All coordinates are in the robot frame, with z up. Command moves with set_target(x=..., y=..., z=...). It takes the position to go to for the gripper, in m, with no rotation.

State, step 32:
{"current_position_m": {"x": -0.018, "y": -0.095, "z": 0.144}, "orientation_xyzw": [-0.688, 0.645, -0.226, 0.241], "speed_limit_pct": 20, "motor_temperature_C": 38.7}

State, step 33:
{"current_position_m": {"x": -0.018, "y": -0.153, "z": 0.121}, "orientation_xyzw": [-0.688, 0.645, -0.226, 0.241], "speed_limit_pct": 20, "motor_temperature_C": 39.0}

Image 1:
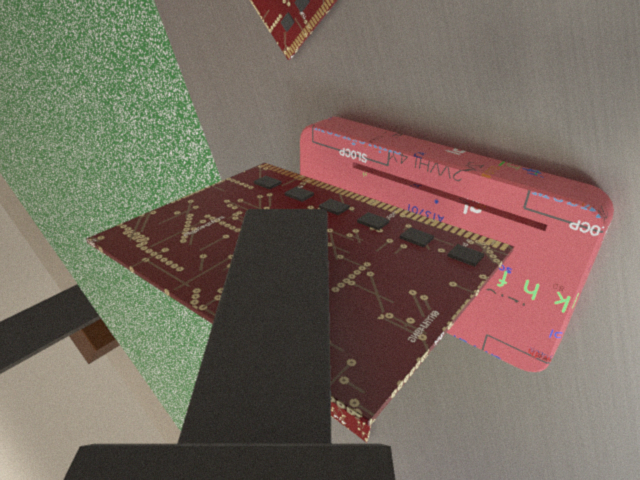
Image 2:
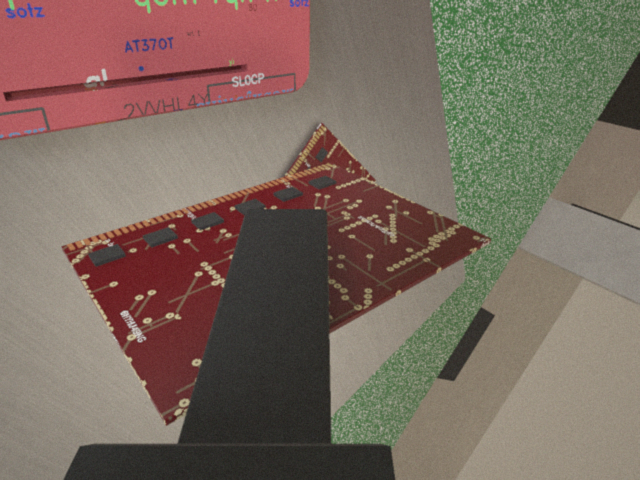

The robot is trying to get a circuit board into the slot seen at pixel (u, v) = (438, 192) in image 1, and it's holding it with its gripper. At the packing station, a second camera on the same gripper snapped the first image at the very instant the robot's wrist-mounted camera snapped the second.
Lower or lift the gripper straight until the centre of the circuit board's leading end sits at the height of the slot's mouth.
set_target(x=-0.018, y=-0.153, z=0.055)
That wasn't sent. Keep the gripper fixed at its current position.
set_target(x=-0.018, y=-0.153, z=0.121)
